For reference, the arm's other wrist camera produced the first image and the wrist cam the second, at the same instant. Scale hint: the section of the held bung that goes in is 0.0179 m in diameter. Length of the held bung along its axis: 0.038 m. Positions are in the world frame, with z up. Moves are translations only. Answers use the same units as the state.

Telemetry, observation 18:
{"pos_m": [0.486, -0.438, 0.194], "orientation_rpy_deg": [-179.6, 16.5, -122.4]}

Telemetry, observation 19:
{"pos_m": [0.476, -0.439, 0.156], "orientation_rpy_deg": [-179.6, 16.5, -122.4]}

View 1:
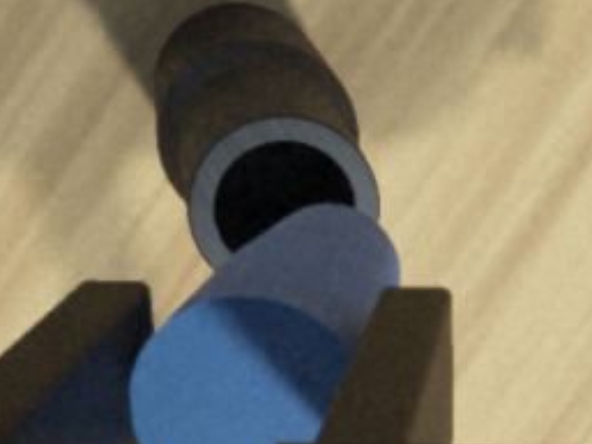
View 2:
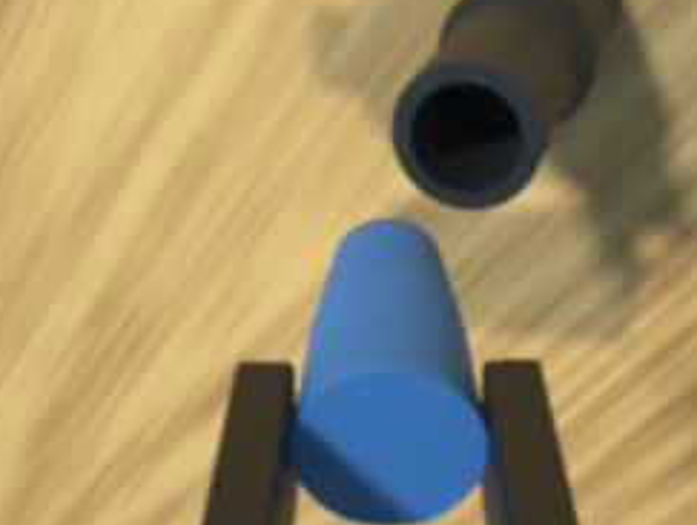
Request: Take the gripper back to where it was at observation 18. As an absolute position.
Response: [0.486, -0.438, 0.194]
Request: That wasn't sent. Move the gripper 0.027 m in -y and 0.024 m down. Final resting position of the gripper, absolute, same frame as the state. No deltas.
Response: [0.476, -0.466, 0.132]
